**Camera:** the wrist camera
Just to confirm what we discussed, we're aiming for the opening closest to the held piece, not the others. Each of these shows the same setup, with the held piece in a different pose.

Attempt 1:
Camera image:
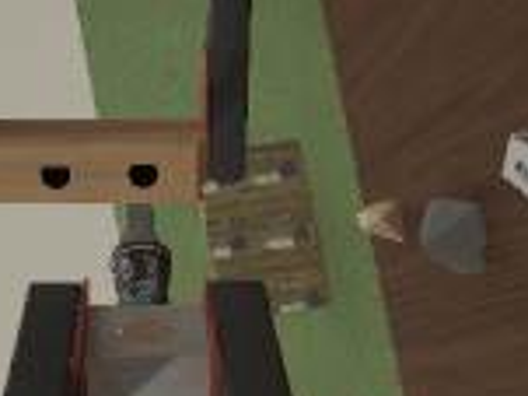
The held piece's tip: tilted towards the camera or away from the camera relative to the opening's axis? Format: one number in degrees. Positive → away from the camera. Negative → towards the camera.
0

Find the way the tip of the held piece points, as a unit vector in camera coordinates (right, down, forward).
[-0.03, -0.47, 0.88]

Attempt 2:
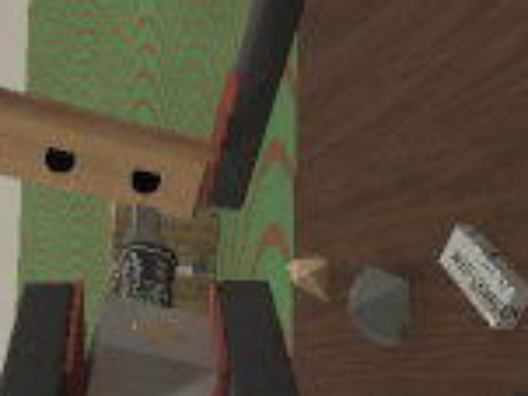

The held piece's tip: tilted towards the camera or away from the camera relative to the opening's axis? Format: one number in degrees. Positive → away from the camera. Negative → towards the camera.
0

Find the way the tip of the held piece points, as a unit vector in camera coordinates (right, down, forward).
[-0.01, -0.46, 0.89]

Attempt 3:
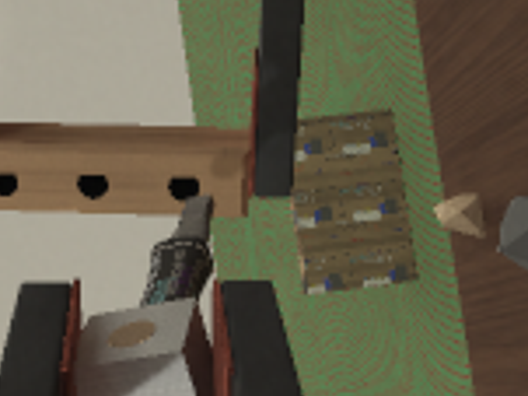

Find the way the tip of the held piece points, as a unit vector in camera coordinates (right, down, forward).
[0.17, -0.50, 0.85]

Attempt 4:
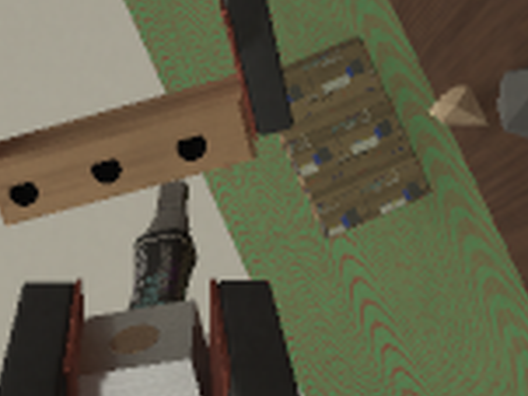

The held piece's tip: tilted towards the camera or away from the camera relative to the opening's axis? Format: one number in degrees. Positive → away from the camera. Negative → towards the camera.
-1

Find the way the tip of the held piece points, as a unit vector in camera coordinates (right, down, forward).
[0.08, -0.55, 0.83]

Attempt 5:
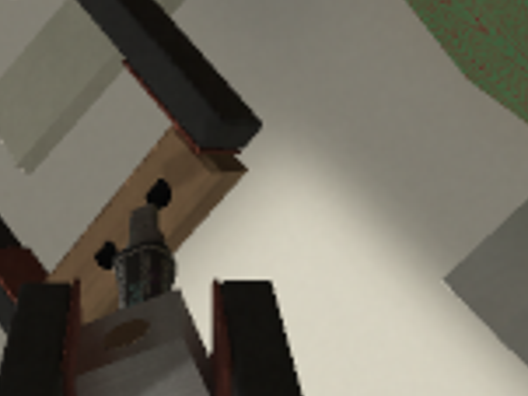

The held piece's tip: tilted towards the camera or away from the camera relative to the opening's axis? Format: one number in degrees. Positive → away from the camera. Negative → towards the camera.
28

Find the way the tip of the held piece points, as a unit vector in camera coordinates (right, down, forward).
[-0.01, -0.46, 0.89]

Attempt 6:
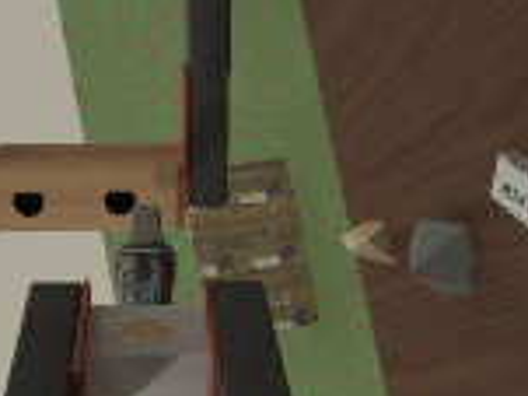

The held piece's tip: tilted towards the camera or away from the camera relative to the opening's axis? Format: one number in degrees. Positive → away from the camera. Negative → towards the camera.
0

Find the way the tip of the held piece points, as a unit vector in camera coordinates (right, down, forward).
[-0.01, -0.46, 0.89]

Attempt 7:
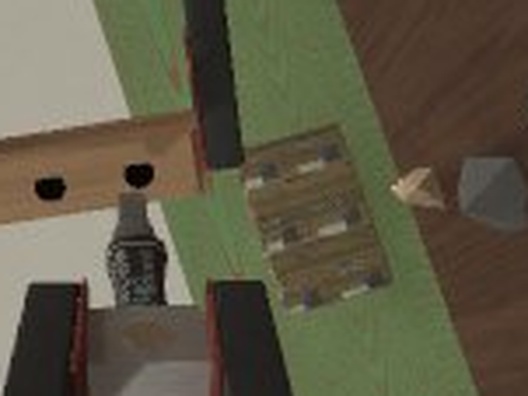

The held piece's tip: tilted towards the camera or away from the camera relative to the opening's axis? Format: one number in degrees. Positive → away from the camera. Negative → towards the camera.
-3

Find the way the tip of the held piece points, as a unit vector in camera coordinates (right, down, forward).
[-0.05, -0.51, 0.86]
